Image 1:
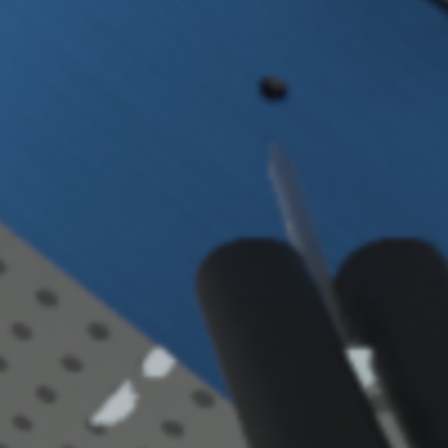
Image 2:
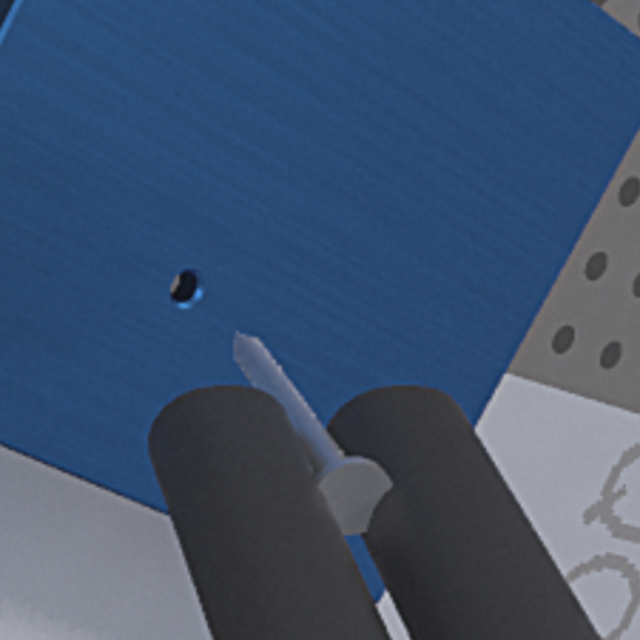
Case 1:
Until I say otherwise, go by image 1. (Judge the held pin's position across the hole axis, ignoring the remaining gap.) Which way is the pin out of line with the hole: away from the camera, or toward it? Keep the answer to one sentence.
It is out of line toward the camera.

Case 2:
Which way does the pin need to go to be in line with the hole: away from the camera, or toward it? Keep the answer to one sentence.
It needs to go away from the camera.

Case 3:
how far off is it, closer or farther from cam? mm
closer, 1 mm

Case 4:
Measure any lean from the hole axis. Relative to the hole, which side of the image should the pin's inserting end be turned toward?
Right

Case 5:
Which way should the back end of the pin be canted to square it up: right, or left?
It should be canted left.

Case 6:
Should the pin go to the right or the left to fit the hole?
It should go to the left.

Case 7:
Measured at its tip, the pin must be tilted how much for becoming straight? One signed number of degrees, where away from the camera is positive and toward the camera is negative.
-5.4°
